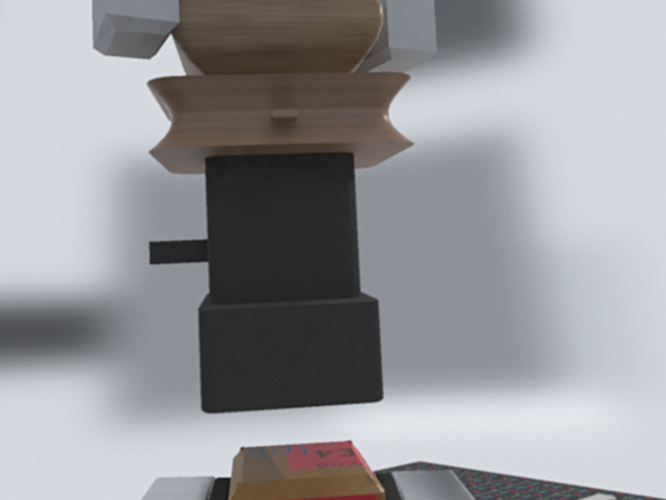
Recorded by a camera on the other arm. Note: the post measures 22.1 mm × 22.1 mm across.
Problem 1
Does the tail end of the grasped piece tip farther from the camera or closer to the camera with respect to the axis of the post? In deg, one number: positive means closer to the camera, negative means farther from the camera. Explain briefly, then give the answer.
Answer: If it were straight, the grasped piece would be seen about 80° from end-on
It's seen about 76° from end-on
Its tail end leans 80 - 76 = 4° closer to the camera, so its leading end points farther from the camera
Final answer: +4
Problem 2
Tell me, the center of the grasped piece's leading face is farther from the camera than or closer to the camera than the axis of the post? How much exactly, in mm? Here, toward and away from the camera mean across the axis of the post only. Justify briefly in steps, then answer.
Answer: Leading end at (287, 385), post at (300, 459)
Gap along the axis ≈ 10.3 mm
Pushed straight on, it lands at (289, 448)
Its miss has a component of 11.2 px farther from the camera
Scale that way ≈ 1.78 px/mm
Offset = 11.2 / 1.78 = 6.3 mm
Final answer: Farther, 6.3 mm
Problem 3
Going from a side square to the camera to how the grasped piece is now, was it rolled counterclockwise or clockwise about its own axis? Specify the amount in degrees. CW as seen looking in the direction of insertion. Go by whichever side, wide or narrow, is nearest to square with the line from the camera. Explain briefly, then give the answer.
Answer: Across its leading end, its midline runs from (205, 390) to (366, 380)
Square to the camera, that would run from (206, 388) to (367, 381)
So it's rolled about 4° counterclockwise
Final answer: Counterclockwise, 4°
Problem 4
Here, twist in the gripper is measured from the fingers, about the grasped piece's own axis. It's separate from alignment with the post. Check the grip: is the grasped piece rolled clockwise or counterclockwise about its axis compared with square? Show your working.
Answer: Across its leading end, its midline runs from (205, 390) to (366, 380)
Square in the fingers, that would run from (209, 397) to (356, 373)
So it's rolled about 20° clockwise
Final answer: Clockwise
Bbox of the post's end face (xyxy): [237, 439, 374, 484]
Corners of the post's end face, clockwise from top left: (240, 446), (351, 439), (374, 475), (237, 484)
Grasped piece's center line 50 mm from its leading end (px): (275, 96)
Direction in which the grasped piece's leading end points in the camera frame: [0.04, 1.00, -0.06]
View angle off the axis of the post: 74°
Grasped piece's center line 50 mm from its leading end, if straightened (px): (276, 103)
